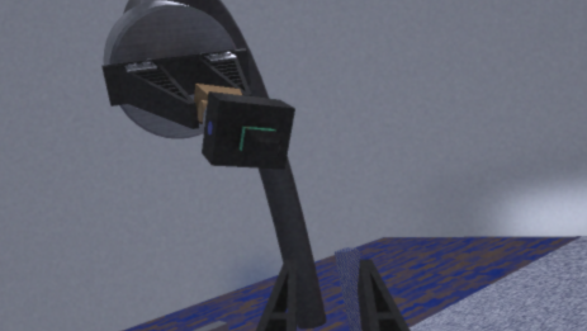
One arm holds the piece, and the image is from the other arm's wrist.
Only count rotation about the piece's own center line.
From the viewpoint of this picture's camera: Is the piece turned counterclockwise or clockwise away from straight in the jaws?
clockwise
